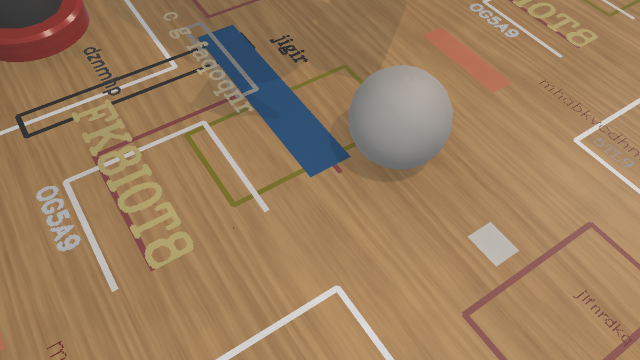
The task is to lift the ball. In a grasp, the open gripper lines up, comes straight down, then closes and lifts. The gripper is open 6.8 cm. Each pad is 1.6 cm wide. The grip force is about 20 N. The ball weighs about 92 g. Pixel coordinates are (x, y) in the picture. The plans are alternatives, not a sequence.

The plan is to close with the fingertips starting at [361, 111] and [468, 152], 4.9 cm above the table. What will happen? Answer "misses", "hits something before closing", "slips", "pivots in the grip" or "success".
hits something before closing

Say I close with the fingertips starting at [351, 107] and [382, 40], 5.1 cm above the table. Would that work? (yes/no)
no
